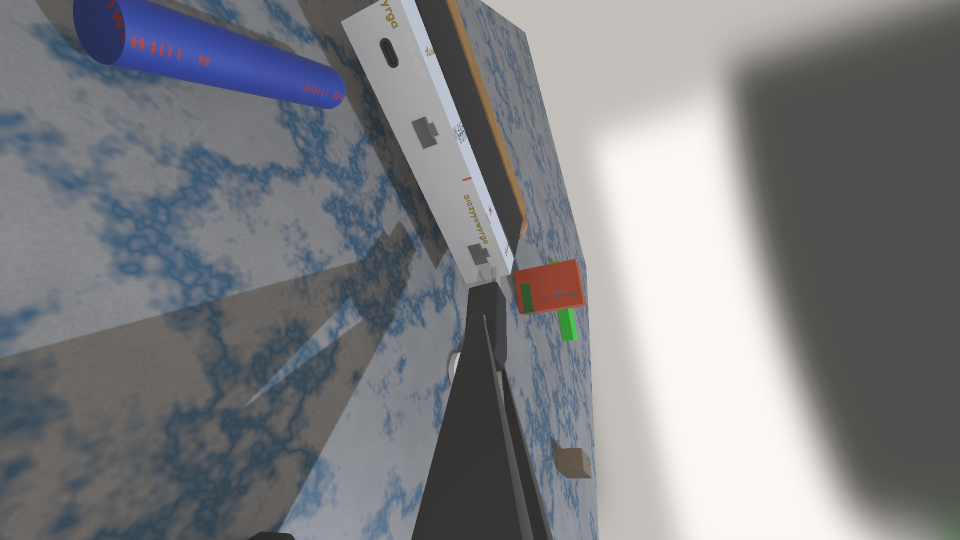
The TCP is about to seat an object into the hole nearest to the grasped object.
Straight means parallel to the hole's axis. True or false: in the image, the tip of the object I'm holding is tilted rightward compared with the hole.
False
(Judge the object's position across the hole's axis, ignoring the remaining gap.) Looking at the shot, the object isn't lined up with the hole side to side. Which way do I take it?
Left
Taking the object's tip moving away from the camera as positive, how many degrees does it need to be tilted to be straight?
4.1°
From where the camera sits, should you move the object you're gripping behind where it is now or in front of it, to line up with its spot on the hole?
In front
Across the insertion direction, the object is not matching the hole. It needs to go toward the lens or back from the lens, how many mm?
Toward the lens, 2 mm.
